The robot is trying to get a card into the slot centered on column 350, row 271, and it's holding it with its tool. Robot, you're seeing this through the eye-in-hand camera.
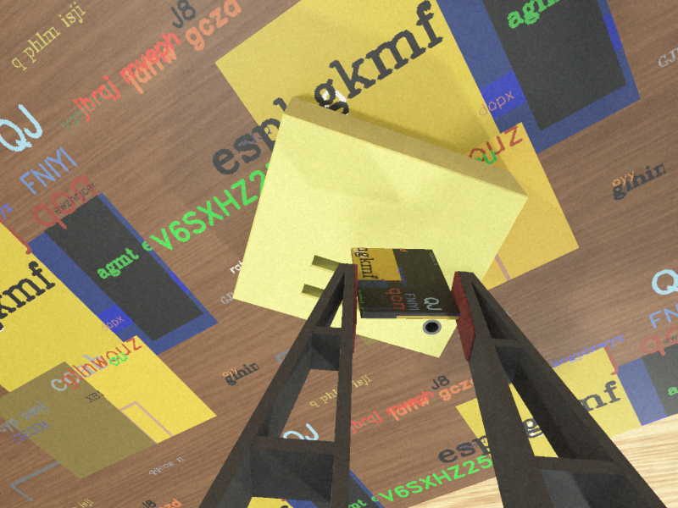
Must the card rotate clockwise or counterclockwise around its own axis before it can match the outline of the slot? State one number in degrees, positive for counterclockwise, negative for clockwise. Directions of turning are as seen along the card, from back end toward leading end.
-15
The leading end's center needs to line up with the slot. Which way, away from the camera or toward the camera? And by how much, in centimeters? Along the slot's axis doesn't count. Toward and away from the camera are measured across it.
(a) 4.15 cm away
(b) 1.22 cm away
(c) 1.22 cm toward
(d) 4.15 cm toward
b
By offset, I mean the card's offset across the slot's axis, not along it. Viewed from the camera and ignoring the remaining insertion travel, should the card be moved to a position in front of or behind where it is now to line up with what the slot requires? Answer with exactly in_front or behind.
behind
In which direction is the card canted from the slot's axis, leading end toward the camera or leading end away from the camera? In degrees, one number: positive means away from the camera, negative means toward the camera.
-1
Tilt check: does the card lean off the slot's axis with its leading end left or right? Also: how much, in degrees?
5 degrees left
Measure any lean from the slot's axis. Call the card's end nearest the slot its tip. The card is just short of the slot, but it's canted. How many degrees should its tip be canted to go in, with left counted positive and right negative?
-5°
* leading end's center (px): (391, 251)
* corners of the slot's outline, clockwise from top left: (314, 255), (389, 278), (385, 287), (311, 265)
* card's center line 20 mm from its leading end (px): (402, 288)
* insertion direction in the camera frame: [0.04, -0.48, 0.88]
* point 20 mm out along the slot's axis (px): (349, 307)
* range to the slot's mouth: 16.4 cm
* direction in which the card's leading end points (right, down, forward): [-0.06, -0.49, 0.87]
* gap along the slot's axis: 0.93 cm
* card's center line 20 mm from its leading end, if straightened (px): (395, 287)
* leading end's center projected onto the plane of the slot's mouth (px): (389, 236)
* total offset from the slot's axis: 1.77 cm
